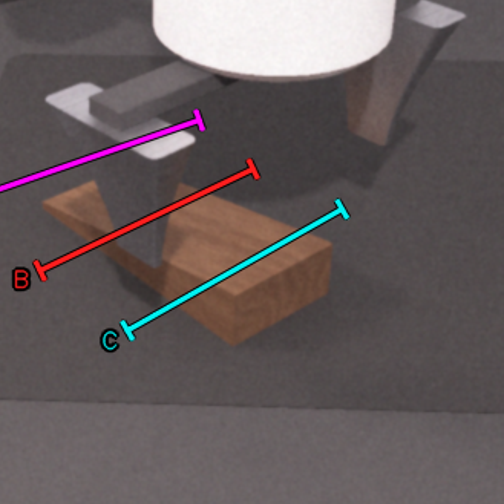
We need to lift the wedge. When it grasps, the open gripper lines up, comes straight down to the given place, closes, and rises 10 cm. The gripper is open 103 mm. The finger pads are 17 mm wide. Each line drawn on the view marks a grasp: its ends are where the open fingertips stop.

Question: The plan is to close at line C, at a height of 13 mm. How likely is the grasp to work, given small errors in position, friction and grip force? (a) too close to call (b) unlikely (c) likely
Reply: c
